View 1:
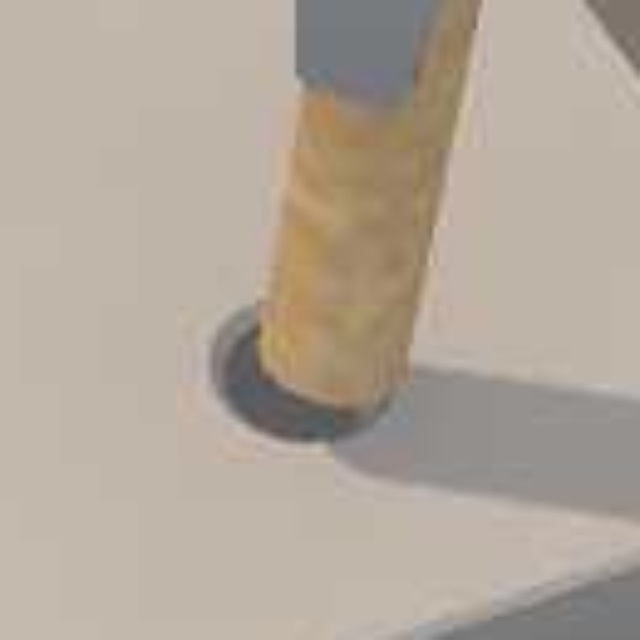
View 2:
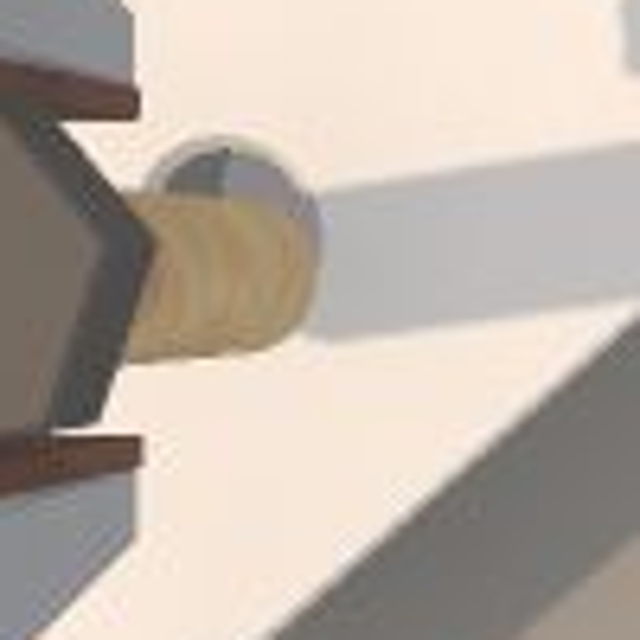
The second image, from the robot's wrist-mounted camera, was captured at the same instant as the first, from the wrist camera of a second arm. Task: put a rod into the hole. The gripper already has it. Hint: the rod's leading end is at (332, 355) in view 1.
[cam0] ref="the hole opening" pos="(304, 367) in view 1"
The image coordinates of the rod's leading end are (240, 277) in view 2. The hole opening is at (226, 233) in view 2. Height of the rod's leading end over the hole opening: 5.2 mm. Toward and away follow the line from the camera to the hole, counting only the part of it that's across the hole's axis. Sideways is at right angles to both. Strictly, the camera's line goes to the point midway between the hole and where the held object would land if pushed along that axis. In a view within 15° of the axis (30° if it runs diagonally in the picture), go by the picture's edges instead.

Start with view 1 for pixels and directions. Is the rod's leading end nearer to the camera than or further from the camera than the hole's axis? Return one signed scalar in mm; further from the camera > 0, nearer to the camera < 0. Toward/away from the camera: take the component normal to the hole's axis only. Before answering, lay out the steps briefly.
View 1: tip at (332, 355), hole at (304, 367)
View 2: tip at (240, 277), hole at (226, 233)
Let g be the gap along the axis, d the offset away from view 1's camera, and s the offset to the right in view 1
s ≈ 2.1 mm
In view 1 it looks 1.1 mm out along the axis: 0.64 g + 0.77 d - 0.01 s = 1.1
In view 2 it looks 3.3 mm across the axis (down is positive): -0.95 d + 0.3 s = 3.3
Solving: g = 5.1 mm, d = -2.8 mm
Final answer: -2.8
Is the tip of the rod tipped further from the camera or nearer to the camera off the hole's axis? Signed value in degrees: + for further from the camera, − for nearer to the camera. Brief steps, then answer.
If it were straight, the rod would be seen about 40° from end-on
It's seen about 51° from end-on
Its tail end leans 51 - 40 = 11° further from the camera, so its tip points nearer to the camera
Final answer: -11
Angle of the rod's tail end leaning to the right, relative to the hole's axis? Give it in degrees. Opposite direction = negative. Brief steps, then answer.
Tip at (332, 355)
20 mm back along its center line: (371, 147)
If it were straight, that would be at (352, 177)
The difference has a component of 16.0 px to the right
At about 13.55 px/mm, that's 16.0 / 13.55 = 1.2 mm
Its tail end leans asin(1.2 / 20) = 3° that way, so its tip points to the left
Final answer: 3
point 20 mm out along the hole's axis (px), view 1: (322, 194)
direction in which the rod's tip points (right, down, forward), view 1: [-0.13, 0.87, 0.47]
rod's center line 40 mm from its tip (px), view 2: (54, 278)
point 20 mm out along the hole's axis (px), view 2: (139, 283)
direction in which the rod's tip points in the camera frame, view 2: [0.15, -0.02, 0.99]
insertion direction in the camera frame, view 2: [0.17, -0.21, 0.96]
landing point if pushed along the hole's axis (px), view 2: (261, 264)
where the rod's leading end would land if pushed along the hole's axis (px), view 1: (327, 398)
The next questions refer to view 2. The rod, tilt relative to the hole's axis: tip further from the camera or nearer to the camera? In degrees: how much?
further, 7 degrees
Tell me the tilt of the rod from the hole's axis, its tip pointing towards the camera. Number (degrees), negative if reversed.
-7
